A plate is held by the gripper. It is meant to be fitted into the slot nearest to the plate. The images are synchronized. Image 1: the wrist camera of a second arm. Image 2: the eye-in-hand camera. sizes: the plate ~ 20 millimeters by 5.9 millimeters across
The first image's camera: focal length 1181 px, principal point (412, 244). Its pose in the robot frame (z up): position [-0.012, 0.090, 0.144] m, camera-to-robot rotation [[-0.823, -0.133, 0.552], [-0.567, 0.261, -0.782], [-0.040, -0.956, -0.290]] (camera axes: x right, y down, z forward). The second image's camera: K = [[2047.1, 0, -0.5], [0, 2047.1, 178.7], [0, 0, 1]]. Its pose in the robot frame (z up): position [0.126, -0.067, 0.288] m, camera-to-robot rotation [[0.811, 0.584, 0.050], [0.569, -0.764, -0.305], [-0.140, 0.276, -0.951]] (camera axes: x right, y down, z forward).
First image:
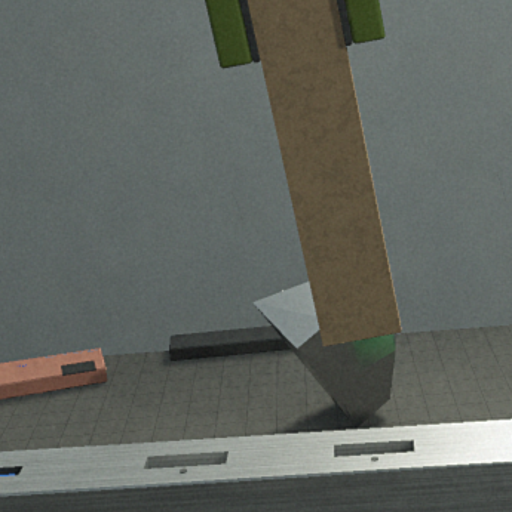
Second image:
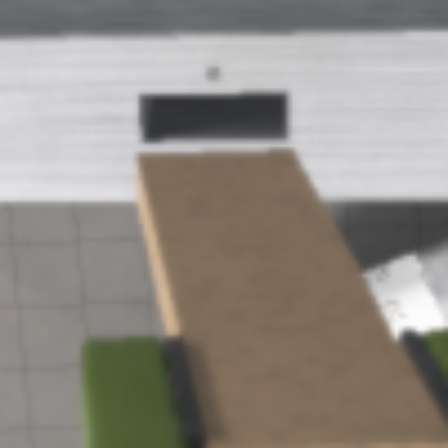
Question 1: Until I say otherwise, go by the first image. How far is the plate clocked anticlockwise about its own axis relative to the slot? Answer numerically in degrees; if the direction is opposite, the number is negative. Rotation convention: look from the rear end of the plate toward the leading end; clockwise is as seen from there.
-1

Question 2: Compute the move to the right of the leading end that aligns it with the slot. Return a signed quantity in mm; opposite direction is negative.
+1.4

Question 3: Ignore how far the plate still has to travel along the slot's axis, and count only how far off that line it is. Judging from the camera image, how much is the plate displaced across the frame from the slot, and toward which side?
1.4 mm toward the left

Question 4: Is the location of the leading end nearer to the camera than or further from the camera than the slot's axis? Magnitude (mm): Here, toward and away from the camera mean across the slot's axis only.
0.9 mm nearer
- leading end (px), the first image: (362, 335)
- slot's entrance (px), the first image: (374, 448)
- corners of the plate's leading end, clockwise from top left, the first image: (323, 338), (400, 324), (401, 332), (323, 347)
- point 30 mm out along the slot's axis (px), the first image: (368, 341)
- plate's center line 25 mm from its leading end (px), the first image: (343, 243)
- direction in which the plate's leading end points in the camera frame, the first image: [0.17, 0.94, 0.31]
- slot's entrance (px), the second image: (213, 117)
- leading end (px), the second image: (214, 172)
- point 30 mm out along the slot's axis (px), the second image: (204, 175)
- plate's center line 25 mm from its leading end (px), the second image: (235, 227)
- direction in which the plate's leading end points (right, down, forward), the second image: [0.00, -0.26, 0.97]
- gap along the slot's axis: 32.2 mm
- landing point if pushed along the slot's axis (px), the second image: (223, 111)
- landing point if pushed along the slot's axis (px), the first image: (368, 450)

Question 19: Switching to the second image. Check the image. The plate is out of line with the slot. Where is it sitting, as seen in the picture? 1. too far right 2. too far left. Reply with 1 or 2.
1
